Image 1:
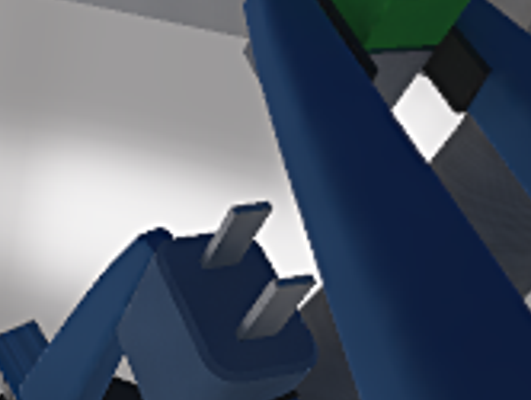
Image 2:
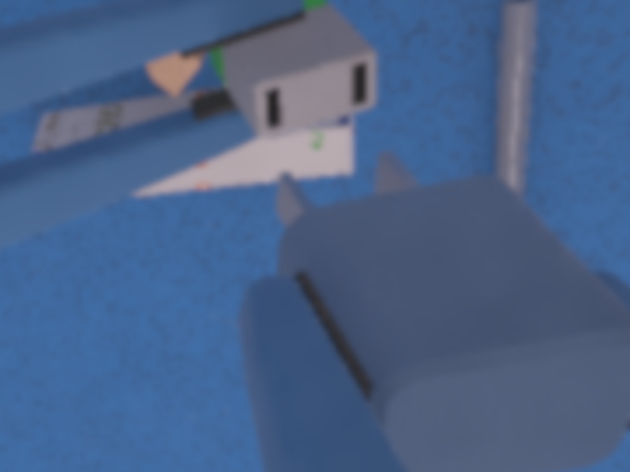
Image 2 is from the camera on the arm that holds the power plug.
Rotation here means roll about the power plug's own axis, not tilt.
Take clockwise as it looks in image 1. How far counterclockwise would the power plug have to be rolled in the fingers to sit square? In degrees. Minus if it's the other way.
12.7
